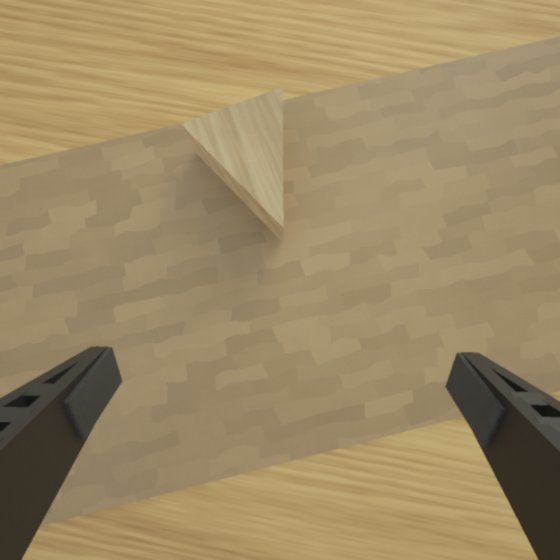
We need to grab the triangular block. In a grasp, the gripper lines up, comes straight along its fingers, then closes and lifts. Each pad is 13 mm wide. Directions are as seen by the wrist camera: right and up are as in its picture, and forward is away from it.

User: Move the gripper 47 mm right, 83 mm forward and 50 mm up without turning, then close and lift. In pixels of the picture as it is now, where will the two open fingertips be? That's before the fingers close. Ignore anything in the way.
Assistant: (280, 233) and (451, 235)

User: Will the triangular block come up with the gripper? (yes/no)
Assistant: no

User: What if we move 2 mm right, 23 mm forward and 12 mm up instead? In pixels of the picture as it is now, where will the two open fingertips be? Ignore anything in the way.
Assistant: (156, 312) and (418, 316)
